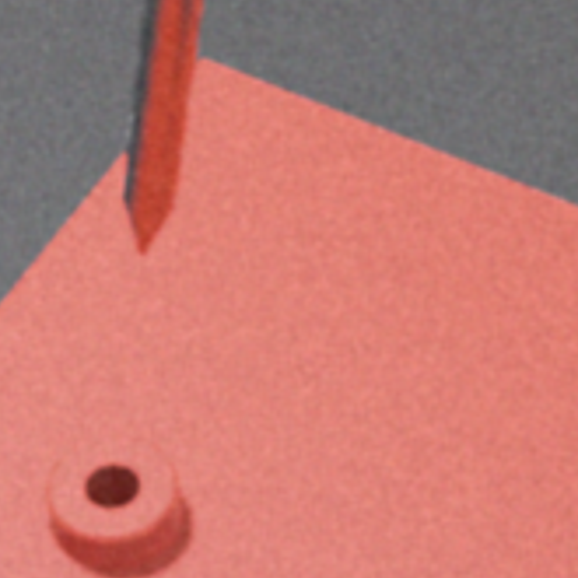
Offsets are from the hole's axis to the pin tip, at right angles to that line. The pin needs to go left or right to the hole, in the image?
Left
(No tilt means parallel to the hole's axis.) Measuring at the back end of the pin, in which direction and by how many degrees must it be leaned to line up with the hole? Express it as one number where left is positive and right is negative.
+8.5°
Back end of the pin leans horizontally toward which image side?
Right
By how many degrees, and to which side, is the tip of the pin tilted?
8.5° to the left
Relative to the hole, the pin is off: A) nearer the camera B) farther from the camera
B
